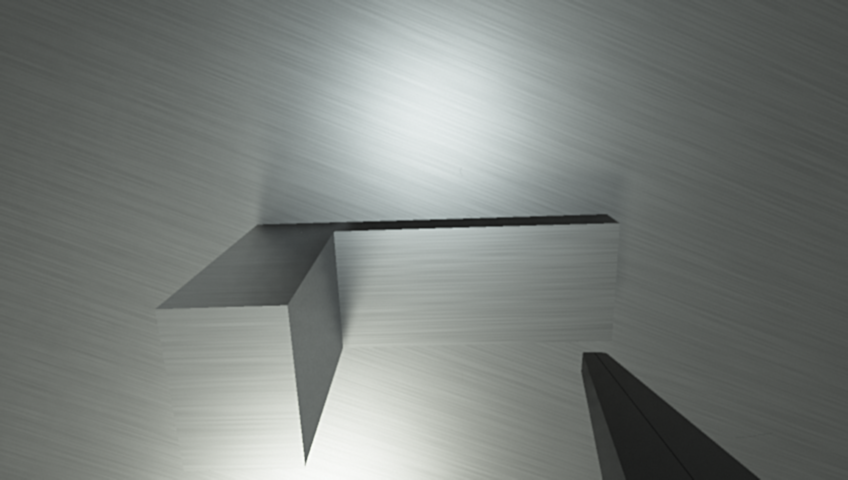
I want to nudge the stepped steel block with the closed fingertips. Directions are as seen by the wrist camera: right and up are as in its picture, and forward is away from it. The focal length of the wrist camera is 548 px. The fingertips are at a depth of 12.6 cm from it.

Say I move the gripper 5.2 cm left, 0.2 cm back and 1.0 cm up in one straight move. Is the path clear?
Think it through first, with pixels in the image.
Path of the gripper's tip: (591, 358) to (362, 318)
Height above the table: 6.7 cm to 6.7 cm
Nothing is in the way.
Answer: Yes

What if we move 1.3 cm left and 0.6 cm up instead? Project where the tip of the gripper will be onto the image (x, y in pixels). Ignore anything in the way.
(536, 333)

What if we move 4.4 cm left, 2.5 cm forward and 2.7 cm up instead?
(403, 241)

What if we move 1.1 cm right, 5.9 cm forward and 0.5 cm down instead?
(571, 335)

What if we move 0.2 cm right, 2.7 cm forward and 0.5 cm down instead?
(568, 356)

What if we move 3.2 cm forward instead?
(557, 334)

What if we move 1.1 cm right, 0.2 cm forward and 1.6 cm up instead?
(634, 288)

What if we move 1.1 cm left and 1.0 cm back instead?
(552, 368)
